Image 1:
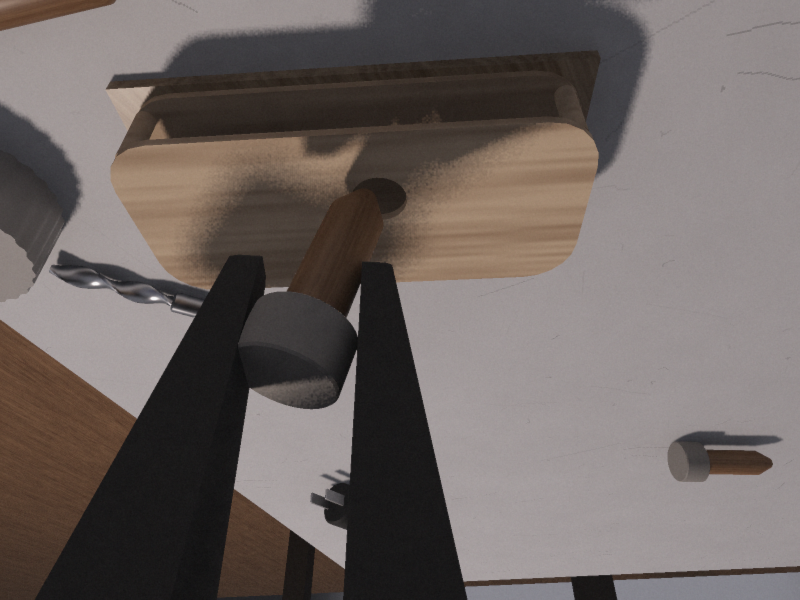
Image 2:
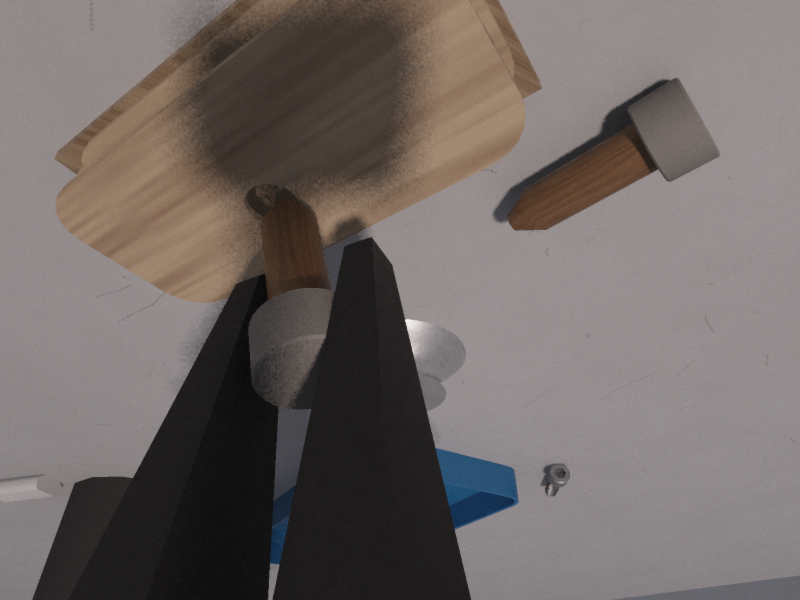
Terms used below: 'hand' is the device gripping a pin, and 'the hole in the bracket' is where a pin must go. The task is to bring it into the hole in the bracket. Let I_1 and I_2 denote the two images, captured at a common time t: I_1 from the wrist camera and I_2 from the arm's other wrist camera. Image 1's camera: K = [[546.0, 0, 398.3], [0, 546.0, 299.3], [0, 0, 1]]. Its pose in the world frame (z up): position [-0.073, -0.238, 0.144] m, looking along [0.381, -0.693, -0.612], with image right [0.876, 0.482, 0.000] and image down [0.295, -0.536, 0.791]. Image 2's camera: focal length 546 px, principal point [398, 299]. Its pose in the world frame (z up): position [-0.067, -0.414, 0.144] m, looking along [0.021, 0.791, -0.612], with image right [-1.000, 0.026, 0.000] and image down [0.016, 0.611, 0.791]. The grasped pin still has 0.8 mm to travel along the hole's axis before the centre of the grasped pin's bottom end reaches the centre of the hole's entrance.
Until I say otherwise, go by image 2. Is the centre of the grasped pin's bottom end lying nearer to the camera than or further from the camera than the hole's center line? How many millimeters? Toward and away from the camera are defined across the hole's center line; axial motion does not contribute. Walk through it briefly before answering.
Image 2: leading end at [286, 207], hole at [272, 205]
Image 1: leading end at [366, 197], hole at [379, 199]
Let g be the gap along the axis, d the offset away from image 2's camera, and s the offset to the right in image 2
s ≈ 3.3 mm
In image 2 it looks -0.4 mm out along the axis: 0.7 g + 0.72 d - 0.01 s = -0.4
In image 1 it looks -0.5 mm out along the axis: 0.67 g - 0.53 d - 0.53 s = -0.5
Solving: g = 0.8 mm, d = -1.3 mm
Final answer: 1.3 mm nearer

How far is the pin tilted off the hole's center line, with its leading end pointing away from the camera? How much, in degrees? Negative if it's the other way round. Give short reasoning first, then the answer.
If it were straight, the pin would be seen about 44° from end-on
It's seen about 35° from end-on
Its tail end leans 44 - 35 = 9° nearer to the camera, so its leading end points further from the camera
Final answer: +9

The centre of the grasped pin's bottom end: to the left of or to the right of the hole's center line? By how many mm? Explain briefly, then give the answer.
Leading end at [286, 207], hole at [272, 205]
Gap along the axis ≈ 0.8 mm
Pushed straight in, it lands at [286, 204]
Its miss has a component of 13.4 px to the right
Scale that way ≈ 4.11 px/mm
Offset = 13.4 / 4.11 = 3.3 mm
Final answer: 3.3 mm right

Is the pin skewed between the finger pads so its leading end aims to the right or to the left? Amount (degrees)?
15° left

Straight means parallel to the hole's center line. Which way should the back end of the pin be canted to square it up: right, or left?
It should be canted left.

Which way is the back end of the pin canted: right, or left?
It's canted right.

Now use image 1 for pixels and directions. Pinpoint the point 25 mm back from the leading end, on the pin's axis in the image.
[332, 270]

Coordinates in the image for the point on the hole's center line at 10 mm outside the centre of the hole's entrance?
[378, 228]

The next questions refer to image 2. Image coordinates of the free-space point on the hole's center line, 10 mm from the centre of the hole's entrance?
[267, 234]

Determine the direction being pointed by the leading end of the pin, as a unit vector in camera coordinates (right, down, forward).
[-0.23, -0.70, 0.68]

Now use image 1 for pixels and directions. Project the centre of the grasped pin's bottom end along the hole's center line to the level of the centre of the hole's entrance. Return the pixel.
[366, 194]

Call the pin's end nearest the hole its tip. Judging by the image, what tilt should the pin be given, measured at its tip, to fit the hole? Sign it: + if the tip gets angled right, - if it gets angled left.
-15°

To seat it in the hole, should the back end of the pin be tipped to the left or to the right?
right
